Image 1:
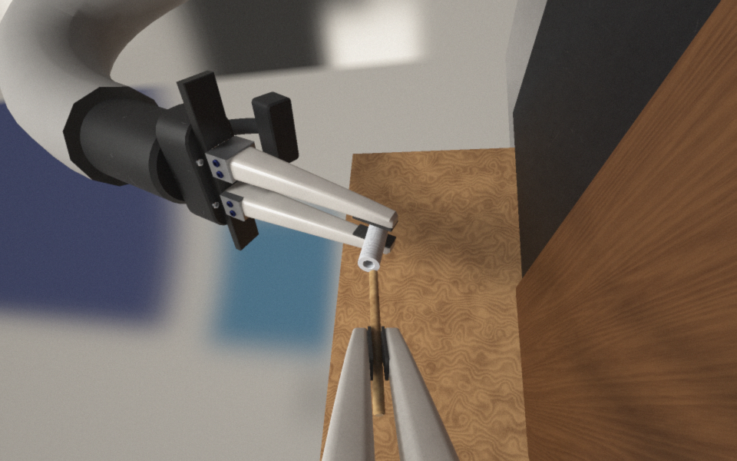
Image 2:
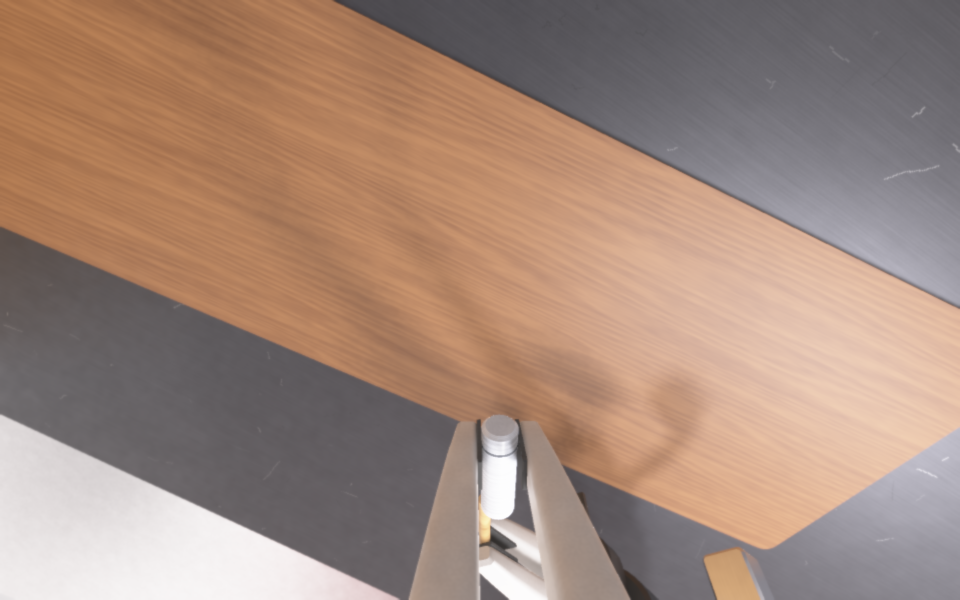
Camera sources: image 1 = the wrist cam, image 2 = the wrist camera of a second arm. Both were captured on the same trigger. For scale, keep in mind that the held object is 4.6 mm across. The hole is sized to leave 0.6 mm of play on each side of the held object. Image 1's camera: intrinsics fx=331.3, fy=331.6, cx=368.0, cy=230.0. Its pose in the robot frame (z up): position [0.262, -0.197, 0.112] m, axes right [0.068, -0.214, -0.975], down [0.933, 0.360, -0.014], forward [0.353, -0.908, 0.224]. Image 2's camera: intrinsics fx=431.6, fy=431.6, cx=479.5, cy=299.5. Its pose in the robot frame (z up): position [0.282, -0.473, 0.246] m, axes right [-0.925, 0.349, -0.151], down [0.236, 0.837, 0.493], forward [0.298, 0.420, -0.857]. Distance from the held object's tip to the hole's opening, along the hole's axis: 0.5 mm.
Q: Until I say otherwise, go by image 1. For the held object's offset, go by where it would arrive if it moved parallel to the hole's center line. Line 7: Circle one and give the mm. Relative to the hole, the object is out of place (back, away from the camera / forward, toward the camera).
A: Back, away from the camera, 3.9 mm
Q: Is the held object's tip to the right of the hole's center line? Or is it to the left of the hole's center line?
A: Right
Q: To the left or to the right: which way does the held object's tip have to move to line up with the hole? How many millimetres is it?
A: Left, 3.4 mm
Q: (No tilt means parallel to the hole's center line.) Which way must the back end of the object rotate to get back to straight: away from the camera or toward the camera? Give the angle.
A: Away from the camera, 2°
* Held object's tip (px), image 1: [373, 271]
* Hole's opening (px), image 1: [368, 264]
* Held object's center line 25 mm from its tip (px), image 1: [375, 312]
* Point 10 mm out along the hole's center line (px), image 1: [364, 279]
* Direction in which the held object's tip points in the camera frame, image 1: [-0.02, -0.68, 0.74]
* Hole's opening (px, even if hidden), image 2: [497, 504]
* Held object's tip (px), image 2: [484, 498]
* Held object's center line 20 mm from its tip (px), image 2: [484, 521]
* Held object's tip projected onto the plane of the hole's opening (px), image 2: [484, 497]
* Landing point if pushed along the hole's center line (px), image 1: [373, 271]
